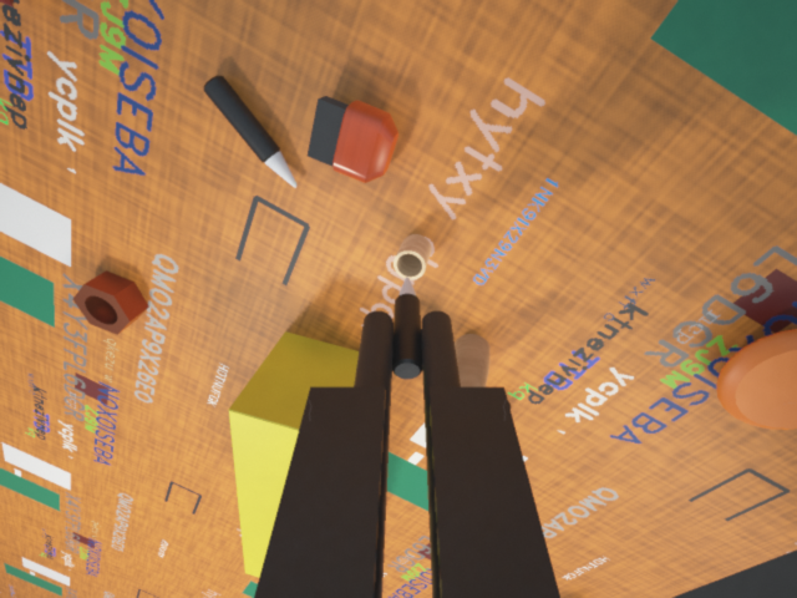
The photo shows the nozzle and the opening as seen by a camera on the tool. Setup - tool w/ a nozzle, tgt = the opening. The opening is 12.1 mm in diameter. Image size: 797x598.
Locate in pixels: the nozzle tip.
(407, 278)
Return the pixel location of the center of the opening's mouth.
(409, 265)
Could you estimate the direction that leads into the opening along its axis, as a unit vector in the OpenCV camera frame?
[0.20, -0.53, 0.82]
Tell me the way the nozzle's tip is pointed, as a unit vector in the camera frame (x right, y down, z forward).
[0.00, -0.63, 0.78]
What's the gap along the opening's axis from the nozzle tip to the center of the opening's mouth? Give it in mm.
8.9 mm
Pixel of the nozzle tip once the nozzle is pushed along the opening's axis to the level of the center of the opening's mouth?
(411, 269)
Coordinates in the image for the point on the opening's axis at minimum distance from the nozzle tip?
(405, 274)
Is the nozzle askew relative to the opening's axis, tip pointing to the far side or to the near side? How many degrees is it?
near side, 2°
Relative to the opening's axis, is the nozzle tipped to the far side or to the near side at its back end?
far side
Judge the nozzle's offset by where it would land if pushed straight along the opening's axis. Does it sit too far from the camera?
Yes.
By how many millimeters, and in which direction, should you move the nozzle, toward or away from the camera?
1.4 mm toward the camera
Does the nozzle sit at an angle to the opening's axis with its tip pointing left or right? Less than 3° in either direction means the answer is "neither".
left
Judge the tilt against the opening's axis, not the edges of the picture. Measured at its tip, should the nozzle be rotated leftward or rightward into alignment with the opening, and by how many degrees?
Rightward, 13°
